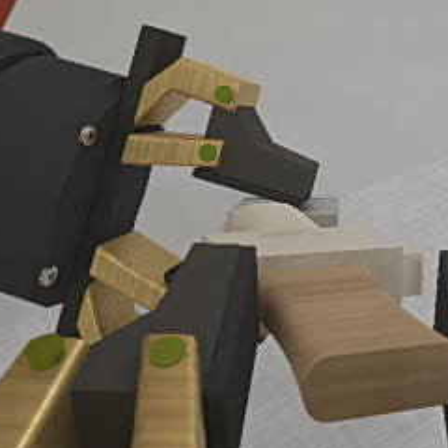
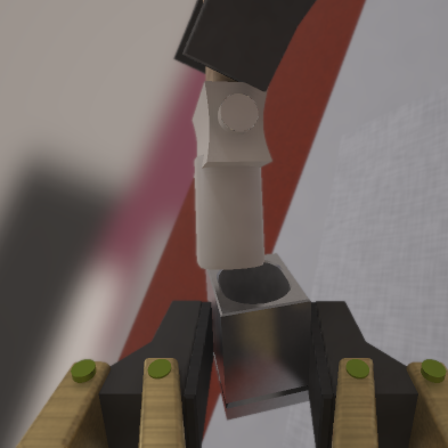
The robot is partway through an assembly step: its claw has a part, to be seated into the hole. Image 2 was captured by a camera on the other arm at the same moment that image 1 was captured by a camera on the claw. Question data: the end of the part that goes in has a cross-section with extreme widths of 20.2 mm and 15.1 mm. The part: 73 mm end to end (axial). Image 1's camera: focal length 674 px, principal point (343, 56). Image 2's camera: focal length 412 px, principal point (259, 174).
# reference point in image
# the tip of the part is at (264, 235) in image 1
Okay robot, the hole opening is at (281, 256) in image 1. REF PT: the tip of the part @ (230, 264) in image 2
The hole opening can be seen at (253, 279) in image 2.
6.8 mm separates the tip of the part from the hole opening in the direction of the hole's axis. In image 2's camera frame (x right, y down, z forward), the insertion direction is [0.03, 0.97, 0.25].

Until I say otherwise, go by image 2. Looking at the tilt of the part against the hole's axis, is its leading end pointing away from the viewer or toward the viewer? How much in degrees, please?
toward, 20.2 degrees

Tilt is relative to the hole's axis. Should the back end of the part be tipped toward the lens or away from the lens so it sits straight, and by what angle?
Toward the lens, 20.2°

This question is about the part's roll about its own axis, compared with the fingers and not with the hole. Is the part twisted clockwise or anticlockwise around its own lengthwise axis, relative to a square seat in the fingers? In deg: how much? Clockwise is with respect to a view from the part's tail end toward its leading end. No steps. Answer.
clockwise, 0.7 degrees

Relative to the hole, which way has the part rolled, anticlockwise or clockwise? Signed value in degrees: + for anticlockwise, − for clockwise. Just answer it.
-0.6

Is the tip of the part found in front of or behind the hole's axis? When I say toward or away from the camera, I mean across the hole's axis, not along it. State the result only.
in front

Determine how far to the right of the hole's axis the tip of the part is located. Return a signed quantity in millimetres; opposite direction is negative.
-5.4

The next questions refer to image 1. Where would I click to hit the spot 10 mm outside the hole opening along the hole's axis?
(277, 266)

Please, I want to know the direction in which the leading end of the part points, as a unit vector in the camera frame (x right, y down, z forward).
[-0.33, 0.00, 0.95]

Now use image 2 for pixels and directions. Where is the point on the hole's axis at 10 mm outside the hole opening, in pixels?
(251, 242)

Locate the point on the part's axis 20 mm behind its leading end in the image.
(227, 179)

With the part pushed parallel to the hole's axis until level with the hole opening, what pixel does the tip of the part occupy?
(231, 290)

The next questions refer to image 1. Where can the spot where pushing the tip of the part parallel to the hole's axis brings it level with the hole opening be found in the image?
(267, 229)
